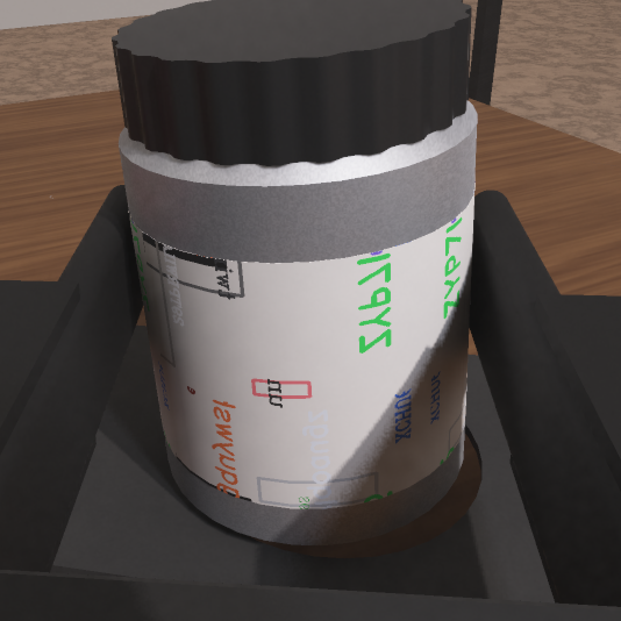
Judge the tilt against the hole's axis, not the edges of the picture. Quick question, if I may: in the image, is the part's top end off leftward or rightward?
It is off 4° leftward.

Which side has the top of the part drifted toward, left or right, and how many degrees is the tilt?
Left, 4°

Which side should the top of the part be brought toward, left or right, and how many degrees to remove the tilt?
Right, 4°

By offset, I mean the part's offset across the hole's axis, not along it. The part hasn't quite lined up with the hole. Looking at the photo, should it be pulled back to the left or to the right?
It should be pulled back to the right.

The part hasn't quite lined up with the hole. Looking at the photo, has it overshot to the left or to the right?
It has overshot to the left.

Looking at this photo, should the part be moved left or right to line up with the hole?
It should be moved right.

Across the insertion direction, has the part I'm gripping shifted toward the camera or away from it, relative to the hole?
It has shifted toward the camera.

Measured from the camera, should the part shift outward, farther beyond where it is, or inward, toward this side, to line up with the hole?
Outward

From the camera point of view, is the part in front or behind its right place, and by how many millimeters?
In front, 2.2 mm
